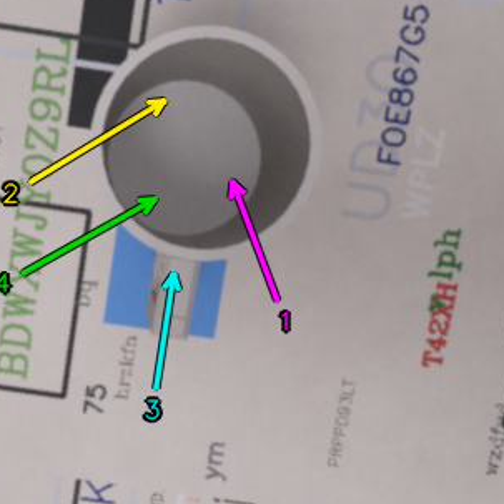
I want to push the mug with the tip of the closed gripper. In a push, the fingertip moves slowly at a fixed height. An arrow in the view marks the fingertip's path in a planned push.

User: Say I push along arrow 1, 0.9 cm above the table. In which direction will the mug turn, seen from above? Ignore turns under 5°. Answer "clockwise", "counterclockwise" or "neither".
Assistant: counterclockwise

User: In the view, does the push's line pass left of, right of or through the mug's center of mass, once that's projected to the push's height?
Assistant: Right of it

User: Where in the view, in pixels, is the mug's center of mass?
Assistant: [188, 171]

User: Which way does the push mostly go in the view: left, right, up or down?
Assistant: up
